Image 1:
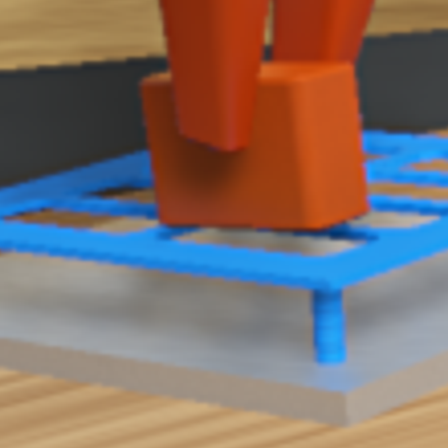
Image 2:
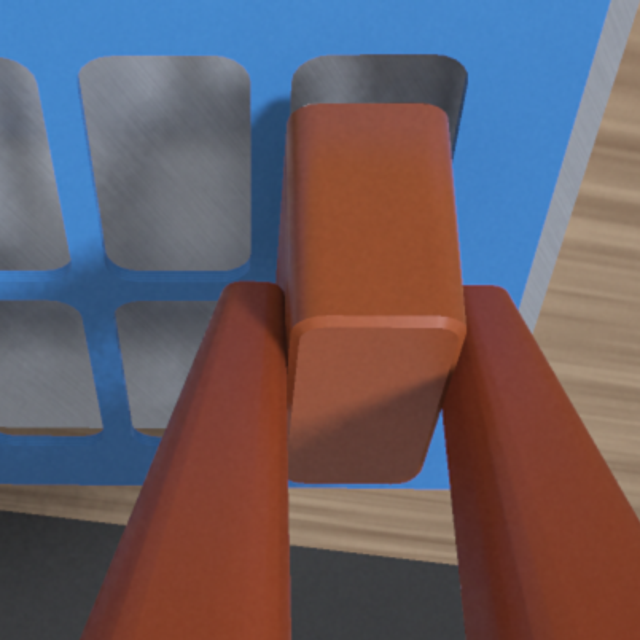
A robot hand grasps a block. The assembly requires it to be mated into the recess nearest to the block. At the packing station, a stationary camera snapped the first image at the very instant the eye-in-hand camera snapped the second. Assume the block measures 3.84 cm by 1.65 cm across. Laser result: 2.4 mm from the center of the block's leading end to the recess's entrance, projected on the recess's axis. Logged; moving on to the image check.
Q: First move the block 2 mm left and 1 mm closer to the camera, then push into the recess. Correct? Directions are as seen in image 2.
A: Not yet. That move goes the wrong way. Swing the block's back end 4 degrees closer to the camera, pivoting on its leading end. Shift the block 2 mm right and 1 mm closer to the camera. Then guide it straight in.
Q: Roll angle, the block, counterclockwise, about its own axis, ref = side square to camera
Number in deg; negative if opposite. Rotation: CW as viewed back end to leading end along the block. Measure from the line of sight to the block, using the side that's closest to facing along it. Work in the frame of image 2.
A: -6
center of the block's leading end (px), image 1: (263, 220)
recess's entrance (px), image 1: (264, 236)
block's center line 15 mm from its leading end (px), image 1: (252, 135)
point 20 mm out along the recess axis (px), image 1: (257, 122)
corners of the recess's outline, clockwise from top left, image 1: (144, 237), (211, 216), (388, 235), (323, 258)
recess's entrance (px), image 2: (368, 181)
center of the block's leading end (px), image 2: (353, 206)
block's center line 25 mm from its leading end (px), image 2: (362, 404)
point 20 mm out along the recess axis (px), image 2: (374, 329)
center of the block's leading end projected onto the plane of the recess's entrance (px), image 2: (352, 189)
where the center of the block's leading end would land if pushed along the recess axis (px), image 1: (264, 233)
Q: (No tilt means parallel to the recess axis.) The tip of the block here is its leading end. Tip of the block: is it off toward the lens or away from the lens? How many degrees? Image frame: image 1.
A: Toward the lens, 2°
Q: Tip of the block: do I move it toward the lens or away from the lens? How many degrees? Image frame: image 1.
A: Away from the lens, 2°
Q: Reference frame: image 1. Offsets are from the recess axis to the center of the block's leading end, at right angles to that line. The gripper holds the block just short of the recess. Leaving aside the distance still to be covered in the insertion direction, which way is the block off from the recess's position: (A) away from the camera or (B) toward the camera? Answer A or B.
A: A
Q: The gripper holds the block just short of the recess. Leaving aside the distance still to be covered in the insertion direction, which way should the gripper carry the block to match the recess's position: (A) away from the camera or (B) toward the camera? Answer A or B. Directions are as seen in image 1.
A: B
